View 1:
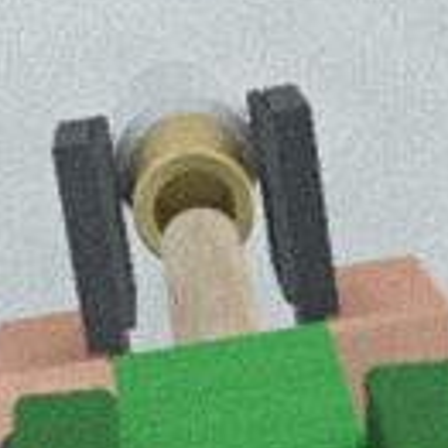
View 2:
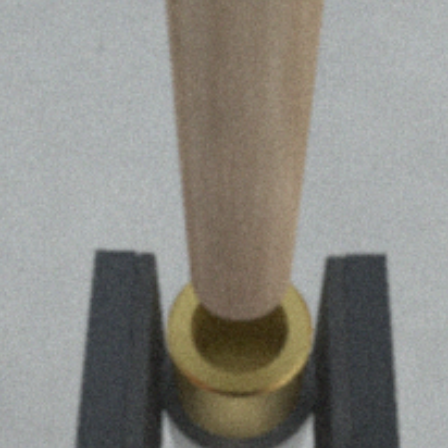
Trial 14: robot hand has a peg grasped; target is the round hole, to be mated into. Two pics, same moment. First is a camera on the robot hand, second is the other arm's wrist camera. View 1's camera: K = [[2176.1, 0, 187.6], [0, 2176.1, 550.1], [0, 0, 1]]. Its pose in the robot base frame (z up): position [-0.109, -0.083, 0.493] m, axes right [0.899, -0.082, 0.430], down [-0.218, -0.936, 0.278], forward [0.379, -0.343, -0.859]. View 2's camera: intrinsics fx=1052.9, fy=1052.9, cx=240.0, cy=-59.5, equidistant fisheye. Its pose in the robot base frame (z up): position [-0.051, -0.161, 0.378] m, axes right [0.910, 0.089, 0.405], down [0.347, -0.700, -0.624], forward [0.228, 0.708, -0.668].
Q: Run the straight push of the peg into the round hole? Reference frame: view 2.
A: Yes. It's lined up and straight, so push it straight in.
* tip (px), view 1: (200, 246)
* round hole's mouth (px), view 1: (194, 210)
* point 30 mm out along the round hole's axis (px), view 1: (212, 309)
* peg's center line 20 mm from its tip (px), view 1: (213, 317)
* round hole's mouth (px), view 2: (239, 327)
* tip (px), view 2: (240, 273)
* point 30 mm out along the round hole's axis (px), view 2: (242, 153)
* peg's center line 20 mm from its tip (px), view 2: (242, 136)
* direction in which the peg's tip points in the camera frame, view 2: [-0.01, 0.65, 0.76]
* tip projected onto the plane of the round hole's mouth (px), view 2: (239, 327)
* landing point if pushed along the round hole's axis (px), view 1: (194, 210)
